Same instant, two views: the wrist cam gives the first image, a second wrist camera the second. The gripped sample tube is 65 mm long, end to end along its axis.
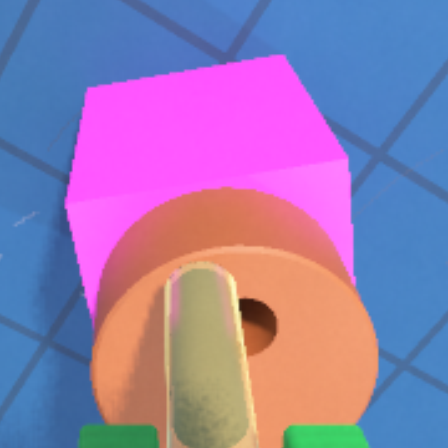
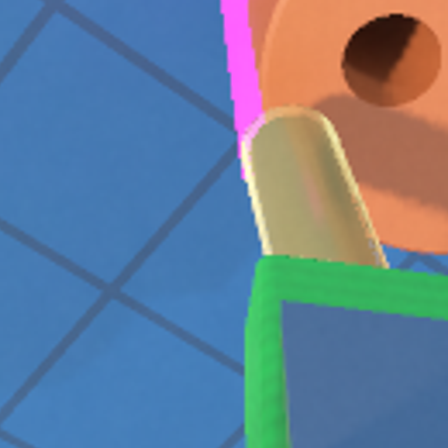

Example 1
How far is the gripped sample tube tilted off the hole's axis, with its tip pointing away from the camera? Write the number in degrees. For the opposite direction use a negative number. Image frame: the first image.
-3
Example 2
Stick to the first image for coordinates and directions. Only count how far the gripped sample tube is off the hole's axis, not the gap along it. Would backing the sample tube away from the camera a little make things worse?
No
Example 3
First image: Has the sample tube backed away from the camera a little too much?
No
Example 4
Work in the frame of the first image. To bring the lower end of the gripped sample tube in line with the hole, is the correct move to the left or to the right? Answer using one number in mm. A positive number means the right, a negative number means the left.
6
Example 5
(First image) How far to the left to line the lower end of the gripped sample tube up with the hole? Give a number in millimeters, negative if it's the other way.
-6
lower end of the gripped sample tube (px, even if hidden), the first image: (200, 289)
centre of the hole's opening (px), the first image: (243, 328)
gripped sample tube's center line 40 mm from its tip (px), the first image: (212, 445)
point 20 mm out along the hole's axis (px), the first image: (255, 388)
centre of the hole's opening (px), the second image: (391, 61)
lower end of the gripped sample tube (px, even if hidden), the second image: (288, 144)
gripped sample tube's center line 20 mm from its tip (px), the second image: (315, 230)
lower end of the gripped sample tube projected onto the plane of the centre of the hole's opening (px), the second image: (282, 114)
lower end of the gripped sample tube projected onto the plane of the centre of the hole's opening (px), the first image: (197, 266)
